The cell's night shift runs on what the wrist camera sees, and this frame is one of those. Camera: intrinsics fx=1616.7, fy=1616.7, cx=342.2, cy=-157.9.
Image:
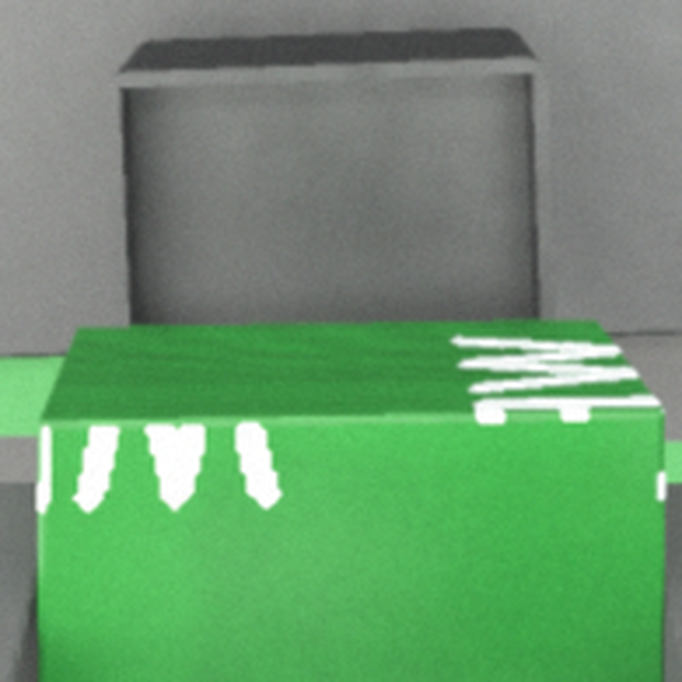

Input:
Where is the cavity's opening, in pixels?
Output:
(331, 220)
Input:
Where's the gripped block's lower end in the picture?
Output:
(338, 497)
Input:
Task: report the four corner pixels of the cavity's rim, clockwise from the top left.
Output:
(119, 87), (532, 72), (541, 351), (131, 366)
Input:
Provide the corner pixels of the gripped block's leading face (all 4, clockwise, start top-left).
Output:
(83, 330), (590, 323), (591, 662), (82, 675)
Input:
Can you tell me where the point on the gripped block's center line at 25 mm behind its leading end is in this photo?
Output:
(354, 631)
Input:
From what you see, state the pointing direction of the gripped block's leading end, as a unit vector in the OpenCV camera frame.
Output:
[-0.05, 0.02, 1.00]
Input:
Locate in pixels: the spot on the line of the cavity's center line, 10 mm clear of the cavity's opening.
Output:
(330, 245)
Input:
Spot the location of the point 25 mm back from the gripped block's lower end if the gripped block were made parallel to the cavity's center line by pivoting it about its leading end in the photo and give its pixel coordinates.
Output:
(338, 650)
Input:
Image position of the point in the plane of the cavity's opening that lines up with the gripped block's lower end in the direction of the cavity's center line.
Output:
(339, 336)
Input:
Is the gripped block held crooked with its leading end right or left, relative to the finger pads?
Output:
left
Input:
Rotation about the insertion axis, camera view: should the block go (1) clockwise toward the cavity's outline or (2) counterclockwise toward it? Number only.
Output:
2
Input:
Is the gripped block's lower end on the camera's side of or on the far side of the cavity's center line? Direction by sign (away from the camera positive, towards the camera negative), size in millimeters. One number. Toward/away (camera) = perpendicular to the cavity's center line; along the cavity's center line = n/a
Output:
13.2
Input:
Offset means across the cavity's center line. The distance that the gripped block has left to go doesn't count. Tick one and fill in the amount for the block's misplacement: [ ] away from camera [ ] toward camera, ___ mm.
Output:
Away from camera, 13.2 mm
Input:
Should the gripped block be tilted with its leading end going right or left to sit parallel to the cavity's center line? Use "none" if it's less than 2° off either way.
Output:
right
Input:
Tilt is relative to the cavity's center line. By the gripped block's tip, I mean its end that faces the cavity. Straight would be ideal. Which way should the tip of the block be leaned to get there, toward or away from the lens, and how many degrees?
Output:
Toward the lens, 3°
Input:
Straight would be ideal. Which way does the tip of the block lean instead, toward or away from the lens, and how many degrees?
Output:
Away from the lens, 3°
